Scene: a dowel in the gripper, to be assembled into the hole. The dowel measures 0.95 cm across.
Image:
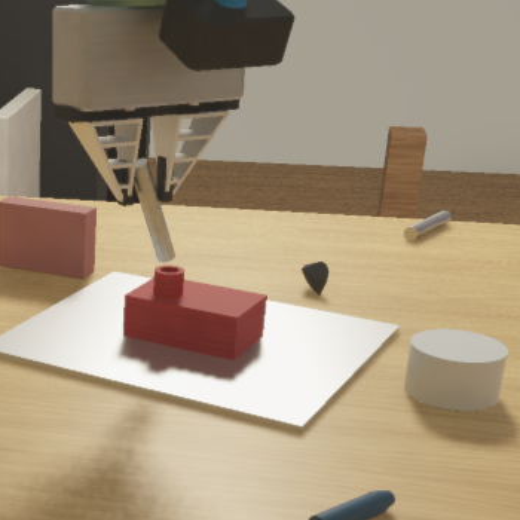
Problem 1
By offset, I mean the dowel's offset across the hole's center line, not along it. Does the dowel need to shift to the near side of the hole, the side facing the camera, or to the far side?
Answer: far
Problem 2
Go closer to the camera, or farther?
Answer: Farther.
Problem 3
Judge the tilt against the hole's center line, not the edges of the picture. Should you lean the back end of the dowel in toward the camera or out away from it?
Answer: away
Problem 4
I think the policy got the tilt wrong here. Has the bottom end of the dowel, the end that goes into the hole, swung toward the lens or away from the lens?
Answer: away
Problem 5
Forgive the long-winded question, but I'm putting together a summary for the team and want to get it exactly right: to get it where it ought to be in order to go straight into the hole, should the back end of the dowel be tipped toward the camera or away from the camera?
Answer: Away
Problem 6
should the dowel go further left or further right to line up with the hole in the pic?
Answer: further right
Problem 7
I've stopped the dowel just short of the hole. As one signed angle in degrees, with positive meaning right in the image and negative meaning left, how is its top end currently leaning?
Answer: -17.6°
